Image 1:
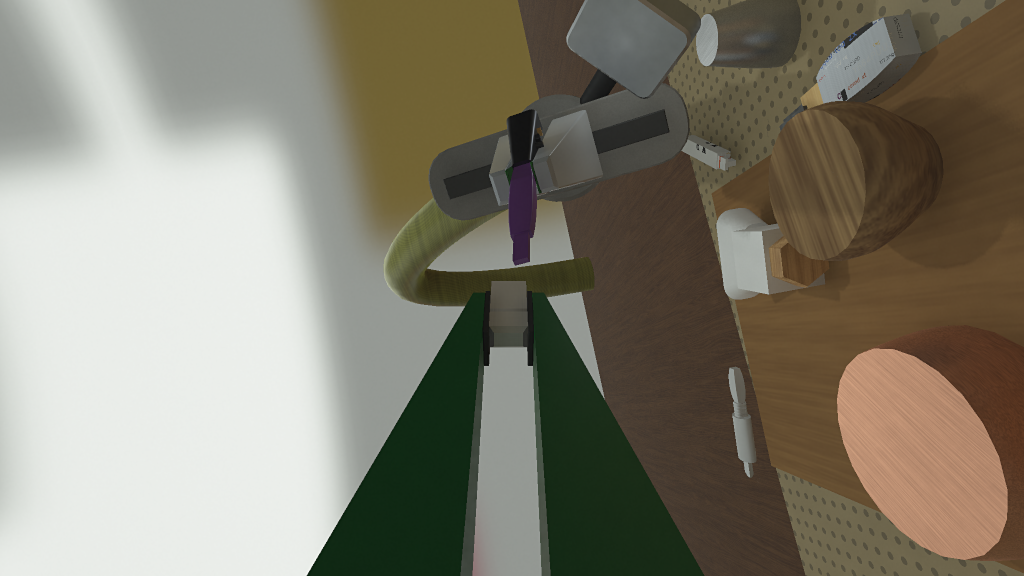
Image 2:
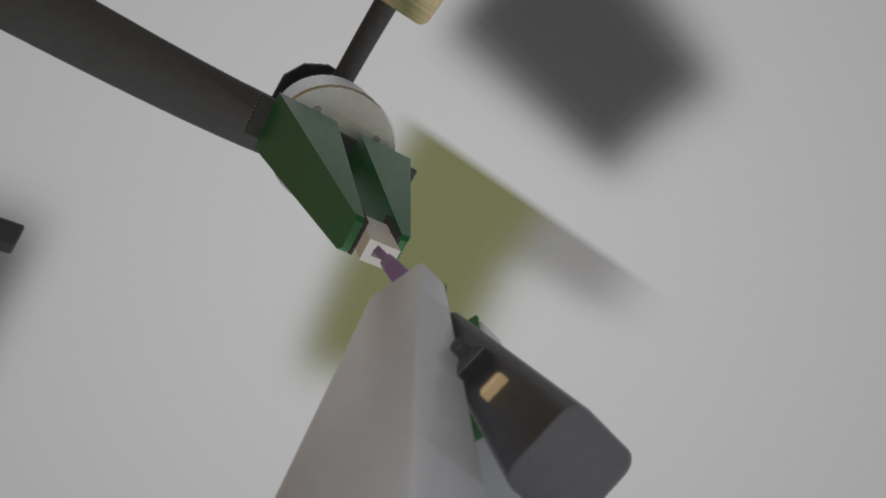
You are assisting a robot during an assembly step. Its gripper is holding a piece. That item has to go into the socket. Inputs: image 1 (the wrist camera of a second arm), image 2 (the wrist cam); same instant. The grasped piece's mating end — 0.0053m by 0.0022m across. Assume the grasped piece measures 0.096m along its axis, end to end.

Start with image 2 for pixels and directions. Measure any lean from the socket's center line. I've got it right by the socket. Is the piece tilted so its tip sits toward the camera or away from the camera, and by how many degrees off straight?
Tip away from the camera, 8°
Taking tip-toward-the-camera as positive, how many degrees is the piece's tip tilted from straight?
-8 degrees
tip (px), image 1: [521, 261]
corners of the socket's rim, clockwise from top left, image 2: [374, 248], [389, 255], [386, 261], [370, 255]
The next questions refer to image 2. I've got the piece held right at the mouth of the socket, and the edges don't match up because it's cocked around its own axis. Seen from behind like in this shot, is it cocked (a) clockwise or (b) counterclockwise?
a
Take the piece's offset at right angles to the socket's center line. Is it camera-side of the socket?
Yes.
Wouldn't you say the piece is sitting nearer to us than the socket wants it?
Yes
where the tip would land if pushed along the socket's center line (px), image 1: [521, 279]
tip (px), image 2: [381, 253]
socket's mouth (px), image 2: [380, 255]
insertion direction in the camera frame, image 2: [-0.29, -0.41, 0.87]
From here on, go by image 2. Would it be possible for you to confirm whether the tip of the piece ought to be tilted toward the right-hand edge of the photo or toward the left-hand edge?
It ought to be tilted toward the right-hand edge.
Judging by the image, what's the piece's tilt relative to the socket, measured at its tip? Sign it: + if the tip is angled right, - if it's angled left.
-6°
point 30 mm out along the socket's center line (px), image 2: [400, 303]
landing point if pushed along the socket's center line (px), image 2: [375, 238]
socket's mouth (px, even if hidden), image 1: [508, 291]
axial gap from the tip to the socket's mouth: 11 mm
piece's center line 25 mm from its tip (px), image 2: [405, 280]
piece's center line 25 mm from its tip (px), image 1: [522, 216]
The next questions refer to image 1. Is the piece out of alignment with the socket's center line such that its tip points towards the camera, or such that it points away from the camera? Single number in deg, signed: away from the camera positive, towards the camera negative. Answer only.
10
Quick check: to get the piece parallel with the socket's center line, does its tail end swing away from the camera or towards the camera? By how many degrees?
10° away
